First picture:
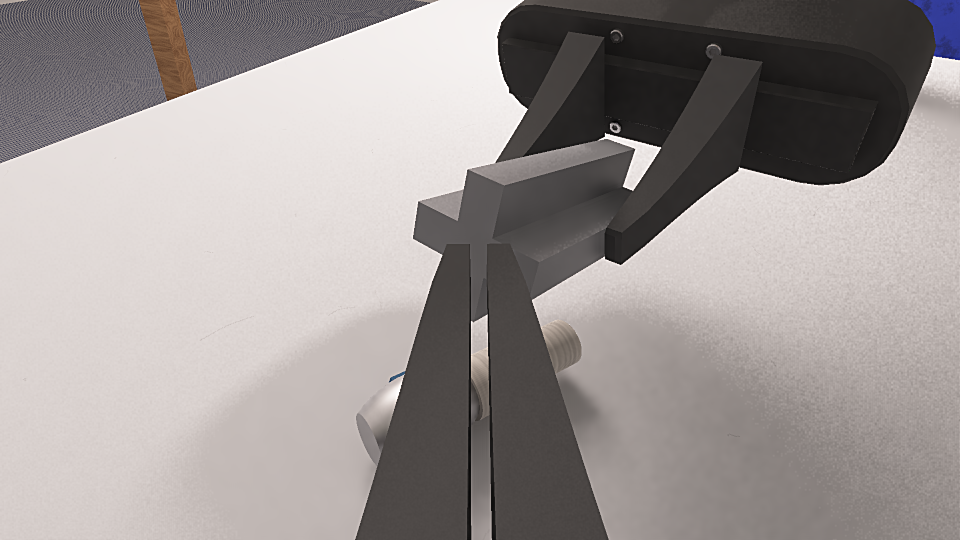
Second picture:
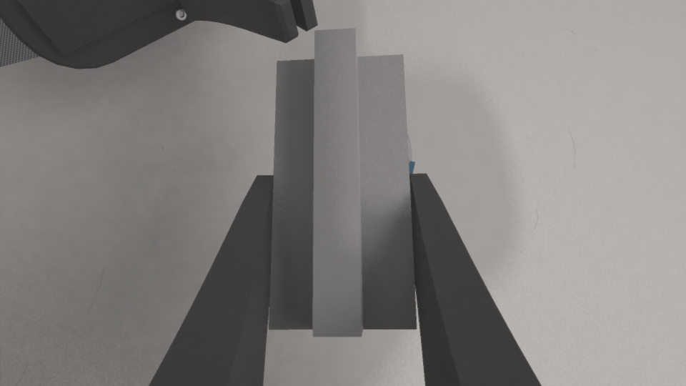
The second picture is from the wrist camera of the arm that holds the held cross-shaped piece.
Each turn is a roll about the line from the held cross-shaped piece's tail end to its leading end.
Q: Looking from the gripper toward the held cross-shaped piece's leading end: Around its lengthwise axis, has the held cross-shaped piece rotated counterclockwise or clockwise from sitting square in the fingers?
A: counterclockwise
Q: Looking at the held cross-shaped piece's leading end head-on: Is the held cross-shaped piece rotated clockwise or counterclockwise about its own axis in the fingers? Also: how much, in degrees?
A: 4° clockwise
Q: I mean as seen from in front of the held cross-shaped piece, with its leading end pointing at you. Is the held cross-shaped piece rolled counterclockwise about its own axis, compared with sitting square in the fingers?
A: no
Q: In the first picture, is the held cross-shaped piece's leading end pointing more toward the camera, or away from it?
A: toward
